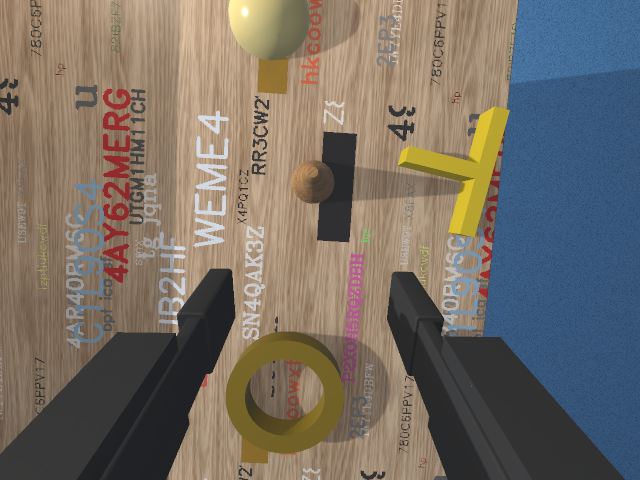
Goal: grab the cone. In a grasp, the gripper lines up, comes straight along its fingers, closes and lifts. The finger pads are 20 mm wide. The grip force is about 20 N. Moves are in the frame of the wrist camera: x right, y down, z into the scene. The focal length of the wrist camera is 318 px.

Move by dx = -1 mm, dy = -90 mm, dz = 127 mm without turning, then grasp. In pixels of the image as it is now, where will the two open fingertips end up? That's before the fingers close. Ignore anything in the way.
(276, 153) and (353, 155)

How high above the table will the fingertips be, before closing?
54 mm

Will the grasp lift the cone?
No.

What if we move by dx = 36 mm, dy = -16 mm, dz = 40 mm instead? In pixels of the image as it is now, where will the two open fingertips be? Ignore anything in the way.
(324, 250) and (441, 252)

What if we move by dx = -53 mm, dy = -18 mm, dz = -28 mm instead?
(38, 251) and (240, 255)
